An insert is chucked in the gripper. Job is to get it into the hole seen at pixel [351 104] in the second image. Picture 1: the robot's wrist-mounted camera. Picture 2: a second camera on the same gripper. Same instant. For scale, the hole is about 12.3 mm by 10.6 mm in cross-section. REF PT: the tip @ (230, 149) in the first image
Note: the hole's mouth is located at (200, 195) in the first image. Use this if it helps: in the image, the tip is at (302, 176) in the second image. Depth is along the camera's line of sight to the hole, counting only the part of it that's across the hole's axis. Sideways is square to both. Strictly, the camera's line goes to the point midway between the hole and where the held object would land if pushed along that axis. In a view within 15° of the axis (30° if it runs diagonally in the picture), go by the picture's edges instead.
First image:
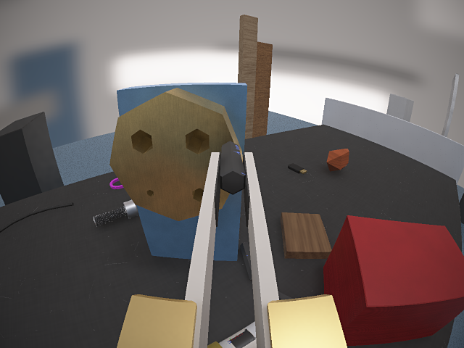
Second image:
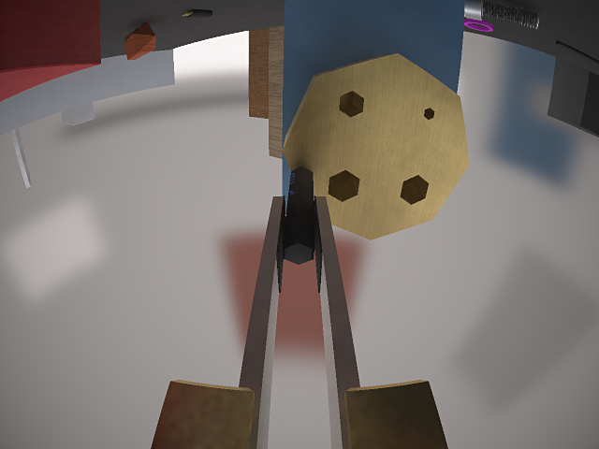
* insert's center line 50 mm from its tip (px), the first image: (232, 181)
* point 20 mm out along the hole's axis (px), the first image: (196, 212)
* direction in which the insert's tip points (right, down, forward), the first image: [-0.03, -0.36, 0.93]
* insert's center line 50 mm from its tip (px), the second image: (298, 252)
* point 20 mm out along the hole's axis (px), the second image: (361, 110)
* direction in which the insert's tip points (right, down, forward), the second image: [0.03, -0.63, 0.78]
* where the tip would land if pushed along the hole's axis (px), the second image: (302, 176)
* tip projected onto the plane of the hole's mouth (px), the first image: (230, 149)

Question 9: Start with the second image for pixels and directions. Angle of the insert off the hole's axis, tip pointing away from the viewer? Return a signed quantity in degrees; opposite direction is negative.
-6

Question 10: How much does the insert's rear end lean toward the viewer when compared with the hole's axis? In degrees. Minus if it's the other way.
-6

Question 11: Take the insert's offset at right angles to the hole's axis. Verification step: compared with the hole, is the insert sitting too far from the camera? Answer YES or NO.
YES

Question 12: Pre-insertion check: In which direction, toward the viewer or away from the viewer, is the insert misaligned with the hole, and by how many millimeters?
Away from the viewer, 24.7 mm

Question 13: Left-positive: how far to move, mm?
-32.3 mm

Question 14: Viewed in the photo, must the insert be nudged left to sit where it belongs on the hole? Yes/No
No

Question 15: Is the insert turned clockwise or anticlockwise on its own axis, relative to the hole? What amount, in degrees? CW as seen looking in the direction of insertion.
anticlockwise, 2°

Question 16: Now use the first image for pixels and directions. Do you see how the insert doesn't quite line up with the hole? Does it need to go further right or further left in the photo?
It needs to go further left.

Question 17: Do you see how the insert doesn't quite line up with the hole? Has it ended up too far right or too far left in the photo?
It's ended up too far right.
